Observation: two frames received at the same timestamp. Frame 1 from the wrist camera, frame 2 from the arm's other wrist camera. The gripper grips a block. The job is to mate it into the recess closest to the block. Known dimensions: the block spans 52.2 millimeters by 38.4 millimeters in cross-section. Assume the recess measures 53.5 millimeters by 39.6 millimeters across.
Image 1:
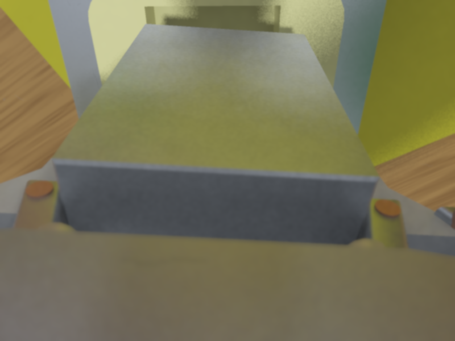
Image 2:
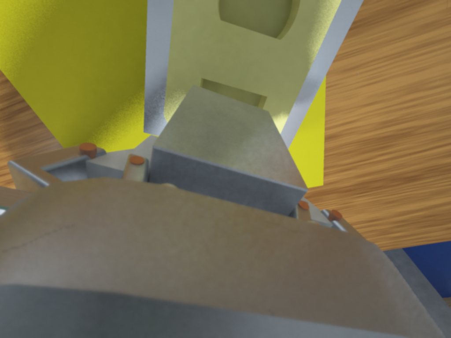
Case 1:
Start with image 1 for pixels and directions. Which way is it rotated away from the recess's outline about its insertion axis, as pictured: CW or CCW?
CW
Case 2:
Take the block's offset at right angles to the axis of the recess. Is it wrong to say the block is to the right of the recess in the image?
No
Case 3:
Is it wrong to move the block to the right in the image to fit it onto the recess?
Yes
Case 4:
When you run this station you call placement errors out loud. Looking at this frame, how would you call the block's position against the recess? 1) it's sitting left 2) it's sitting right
2
